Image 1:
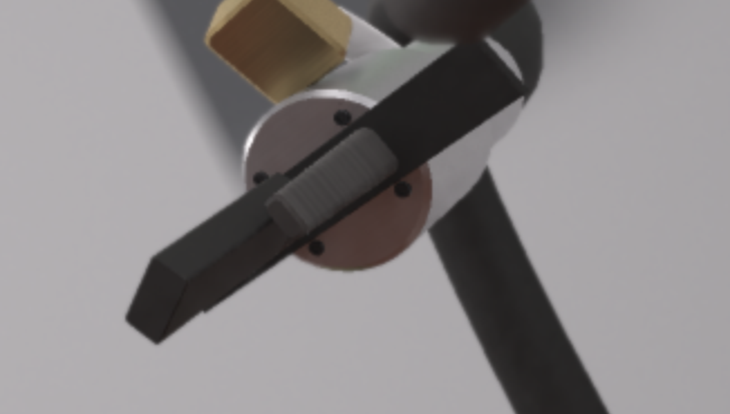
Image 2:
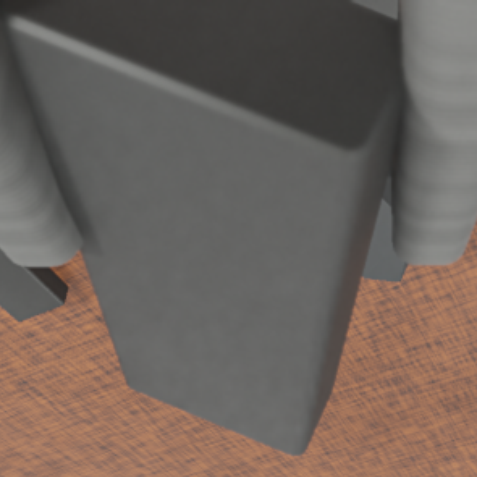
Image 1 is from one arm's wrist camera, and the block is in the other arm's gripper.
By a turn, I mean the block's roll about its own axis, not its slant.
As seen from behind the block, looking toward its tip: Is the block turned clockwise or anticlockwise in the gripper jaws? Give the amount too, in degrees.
22° clockwise
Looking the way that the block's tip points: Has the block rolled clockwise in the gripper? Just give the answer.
yes
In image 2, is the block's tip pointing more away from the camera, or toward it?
away
